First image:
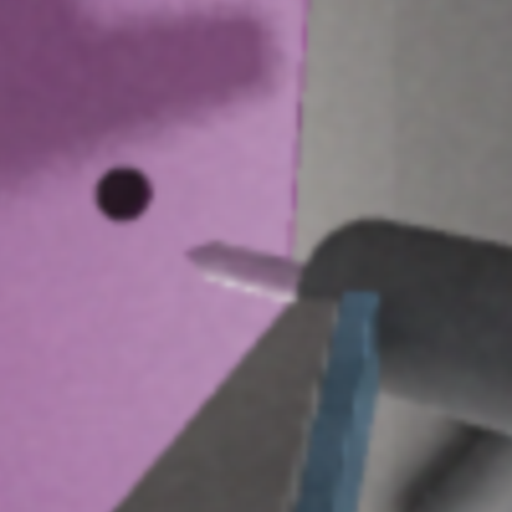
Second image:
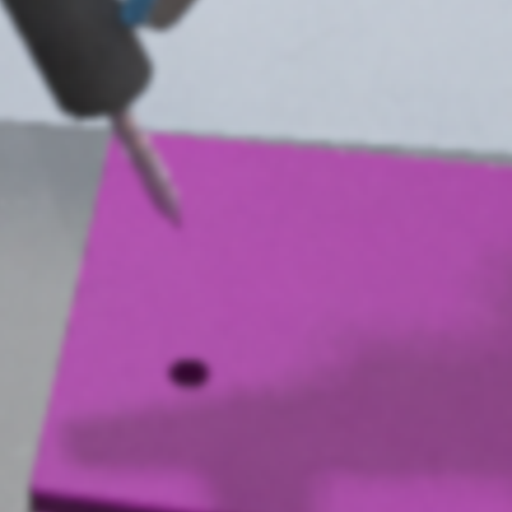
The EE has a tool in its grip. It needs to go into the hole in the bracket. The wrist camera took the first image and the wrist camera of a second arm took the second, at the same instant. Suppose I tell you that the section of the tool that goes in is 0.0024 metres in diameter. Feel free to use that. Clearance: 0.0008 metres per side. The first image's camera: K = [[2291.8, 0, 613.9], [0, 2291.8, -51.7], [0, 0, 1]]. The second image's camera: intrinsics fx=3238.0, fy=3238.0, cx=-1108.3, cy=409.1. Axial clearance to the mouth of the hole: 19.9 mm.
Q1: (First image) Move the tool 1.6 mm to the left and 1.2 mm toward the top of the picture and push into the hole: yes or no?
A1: No. Tilt the tool's tail end 20° to the left, pivoting on its tip. Then make that move, and guide it straight in.
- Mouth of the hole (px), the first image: (123, 194)
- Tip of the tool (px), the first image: (187, 253)
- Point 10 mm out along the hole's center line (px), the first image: (141, 213)
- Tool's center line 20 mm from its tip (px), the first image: (362, 299)
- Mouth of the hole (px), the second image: (189, 373)
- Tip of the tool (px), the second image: (179, 228)
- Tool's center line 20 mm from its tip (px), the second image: (104, 85)
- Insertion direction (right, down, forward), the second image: [0.26, 0.63, 0.74]
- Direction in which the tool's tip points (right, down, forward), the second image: [0.56, 0.62, 0.55]
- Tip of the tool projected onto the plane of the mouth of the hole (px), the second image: (172, 362)
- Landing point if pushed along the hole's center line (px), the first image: (147, 210)
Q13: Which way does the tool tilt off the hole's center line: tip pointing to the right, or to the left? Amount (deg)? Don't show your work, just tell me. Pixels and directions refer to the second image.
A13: Right, 20°
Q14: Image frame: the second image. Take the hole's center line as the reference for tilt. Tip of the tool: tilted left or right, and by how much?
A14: Right by 20°
